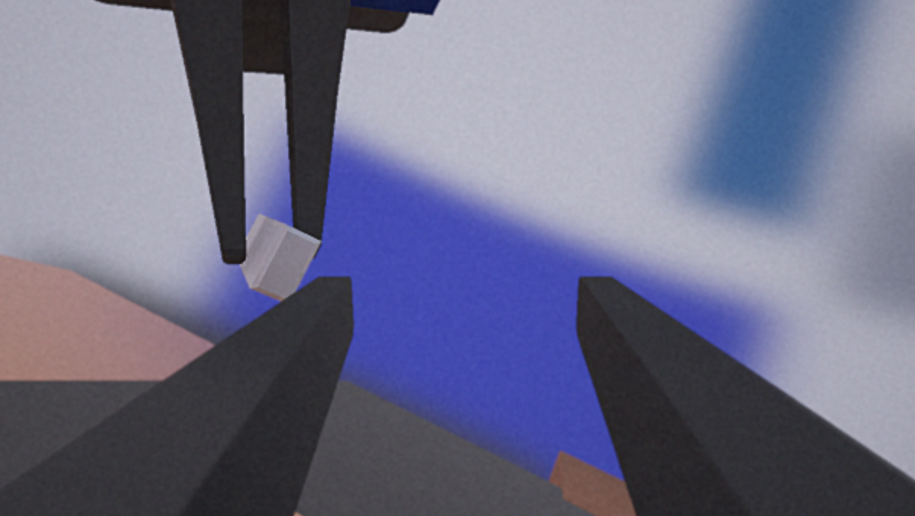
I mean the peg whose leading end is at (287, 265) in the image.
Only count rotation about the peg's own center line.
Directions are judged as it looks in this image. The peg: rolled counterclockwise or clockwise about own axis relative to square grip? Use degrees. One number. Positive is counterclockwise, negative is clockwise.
-28

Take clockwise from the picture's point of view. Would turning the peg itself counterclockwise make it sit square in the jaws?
yes

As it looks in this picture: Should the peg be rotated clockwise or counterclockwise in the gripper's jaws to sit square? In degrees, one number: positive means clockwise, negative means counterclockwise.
-28
